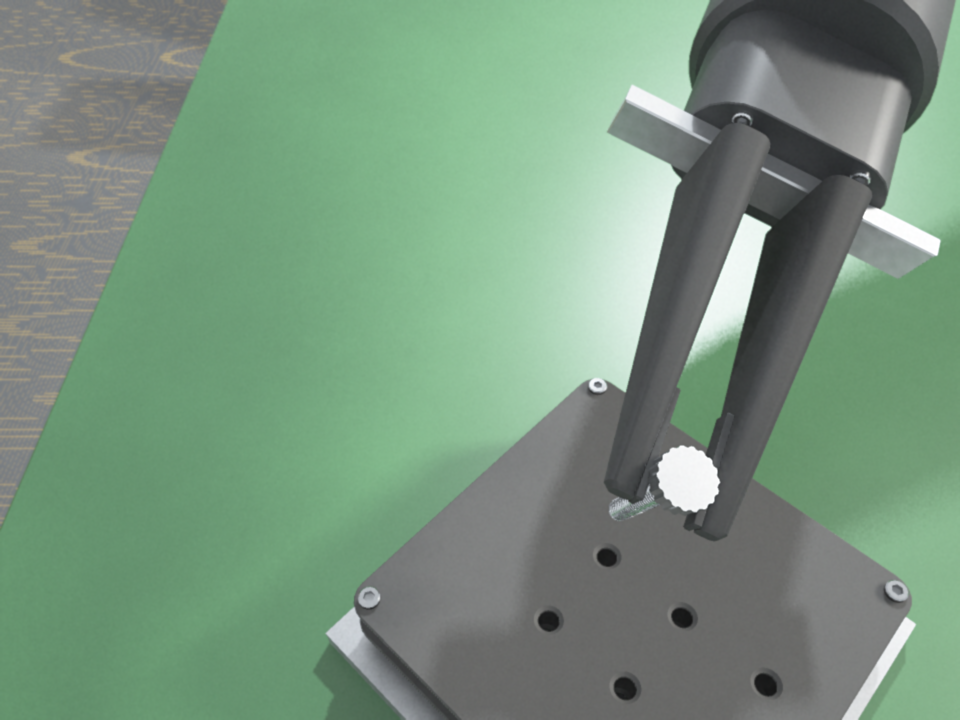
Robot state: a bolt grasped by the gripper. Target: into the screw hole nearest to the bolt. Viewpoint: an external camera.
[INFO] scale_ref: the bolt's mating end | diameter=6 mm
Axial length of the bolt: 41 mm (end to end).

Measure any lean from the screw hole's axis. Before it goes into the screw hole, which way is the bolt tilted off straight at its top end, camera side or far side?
Camera side

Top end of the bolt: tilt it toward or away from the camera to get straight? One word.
away

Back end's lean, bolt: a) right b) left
a

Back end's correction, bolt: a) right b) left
b

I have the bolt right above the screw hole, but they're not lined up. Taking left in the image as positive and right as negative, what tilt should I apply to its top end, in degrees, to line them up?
18°

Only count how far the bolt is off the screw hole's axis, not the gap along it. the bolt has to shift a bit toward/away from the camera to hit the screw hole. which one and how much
away, 2.9 mm
